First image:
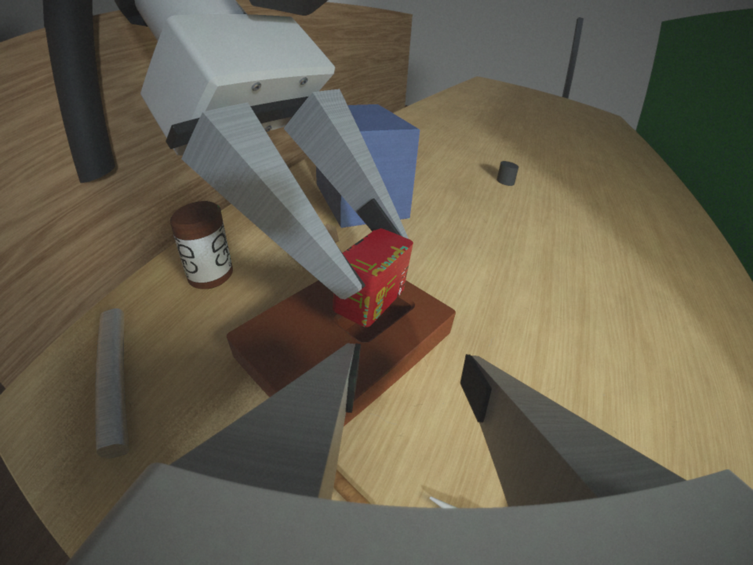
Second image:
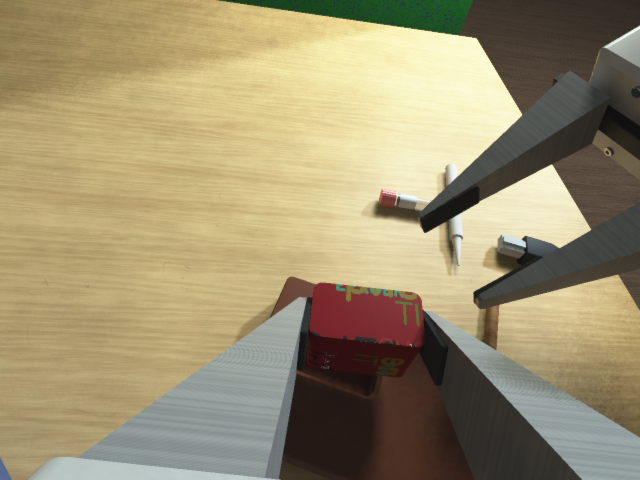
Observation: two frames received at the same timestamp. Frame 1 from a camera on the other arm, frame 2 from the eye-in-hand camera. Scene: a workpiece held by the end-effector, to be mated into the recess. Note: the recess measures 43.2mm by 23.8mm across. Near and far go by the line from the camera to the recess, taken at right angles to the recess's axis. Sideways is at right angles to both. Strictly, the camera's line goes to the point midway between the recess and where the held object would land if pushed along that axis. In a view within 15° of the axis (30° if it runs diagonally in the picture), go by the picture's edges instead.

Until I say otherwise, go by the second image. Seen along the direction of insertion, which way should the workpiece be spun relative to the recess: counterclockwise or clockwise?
It should be spun clockwise.

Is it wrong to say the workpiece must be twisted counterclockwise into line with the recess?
Yes

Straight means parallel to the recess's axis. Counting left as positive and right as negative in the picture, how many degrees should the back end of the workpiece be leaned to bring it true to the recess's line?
-4.6°
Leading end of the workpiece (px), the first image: (369, 298)
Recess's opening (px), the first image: (375, 311)
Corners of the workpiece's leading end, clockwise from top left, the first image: (329, 309), (372, 272), (406, 288), (367, 329)
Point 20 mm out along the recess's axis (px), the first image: (377, 285)
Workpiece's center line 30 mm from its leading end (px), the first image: (376, 251)
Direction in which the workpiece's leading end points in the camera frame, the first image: [-0.12, 0.79, 0.61]
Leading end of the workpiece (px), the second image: (356, 347)
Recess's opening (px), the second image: (335, 356)
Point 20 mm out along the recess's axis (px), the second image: (343, 340)
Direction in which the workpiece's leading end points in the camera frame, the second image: [-0.07, 0.63, 0.77]
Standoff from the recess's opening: 15 mm
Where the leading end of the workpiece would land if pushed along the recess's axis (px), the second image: (349, 359)
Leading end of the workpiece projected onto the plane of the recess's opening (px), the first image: (368, 318)

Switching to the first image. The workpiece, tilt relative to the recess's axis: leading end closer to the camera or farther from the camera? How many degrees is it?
Closer, 3.0°
